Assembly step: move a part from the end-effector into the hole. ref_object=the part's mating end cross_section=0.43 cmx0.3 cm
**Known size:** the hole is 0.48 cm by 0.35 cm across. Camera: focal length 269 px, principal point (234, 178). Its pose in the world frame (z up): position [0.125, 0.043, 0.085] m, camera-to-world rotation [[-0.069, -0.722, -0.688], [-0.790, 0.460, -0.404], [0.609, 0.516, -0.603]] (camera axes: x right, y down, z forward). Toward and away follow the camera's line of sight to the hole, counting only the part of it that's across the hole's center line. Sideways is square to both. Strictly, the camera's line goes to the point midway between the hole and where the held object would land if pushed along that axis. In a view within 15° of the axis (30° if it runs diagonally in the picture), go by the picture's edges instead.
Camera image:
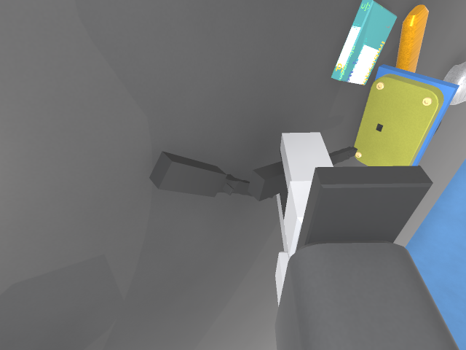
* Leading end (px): (354, 151)
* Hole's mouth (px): (379, 127)
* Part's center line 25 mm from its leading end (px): (328, 160)
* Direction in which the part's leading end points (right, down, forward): [0.79, -0.25, 0.56]
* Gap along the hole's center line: 32 mm
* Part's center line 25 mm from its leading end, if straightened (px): (325, 170)
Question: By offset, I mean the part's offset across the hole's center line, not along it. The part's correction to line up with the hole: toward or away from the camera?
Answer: Away
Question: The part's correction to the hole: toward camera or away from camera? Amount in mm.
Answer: Away from camera, 3 mm.
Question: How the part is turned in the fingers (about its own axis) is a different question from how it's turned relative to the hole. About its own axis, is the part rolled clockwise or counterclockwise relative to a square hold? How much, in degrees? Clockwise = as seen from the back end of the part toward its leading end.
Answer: Can't tell exactly from this view: somewhere between 12.0° clockwise and 26.0° counterclockwise. I'd look again from closer, or from another side.
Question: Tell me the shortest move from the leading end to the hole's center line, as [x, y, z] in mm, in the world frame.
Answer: [-0.7, 0.0, -4.0]
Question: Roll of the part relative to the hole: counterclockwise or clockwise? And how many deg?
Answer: Hard to tell from this view: probably between 8.0° clockwise and 29.0° counterclockwise. I'd look again from closer, or from another side.
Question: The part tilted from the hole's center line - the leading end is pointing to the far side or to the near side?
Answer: Far side
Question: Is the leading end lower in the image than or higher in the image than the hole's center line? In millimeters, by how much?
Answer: Lower, 3 mm
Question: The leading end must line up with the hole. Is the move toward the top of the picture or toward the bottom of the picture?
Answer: Up
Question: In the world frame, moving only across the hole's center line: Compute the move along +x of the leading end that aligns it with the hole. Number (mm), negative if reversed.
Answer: -1
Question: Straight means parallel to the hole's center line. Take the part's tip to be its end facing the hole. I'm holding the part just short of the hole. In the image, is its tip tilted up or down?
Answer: Down
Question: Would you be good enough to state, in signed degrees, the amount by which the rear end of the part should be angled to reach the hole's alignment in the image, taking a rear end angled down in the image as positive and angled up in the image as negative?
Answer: +8.5°
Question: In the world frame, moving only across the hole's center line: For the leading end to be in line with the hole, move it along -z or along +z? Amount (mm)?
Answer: -z, 4 mm
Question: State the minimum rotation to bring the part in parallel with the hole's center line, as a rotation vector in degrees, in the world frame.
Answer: [1, 0, 15]
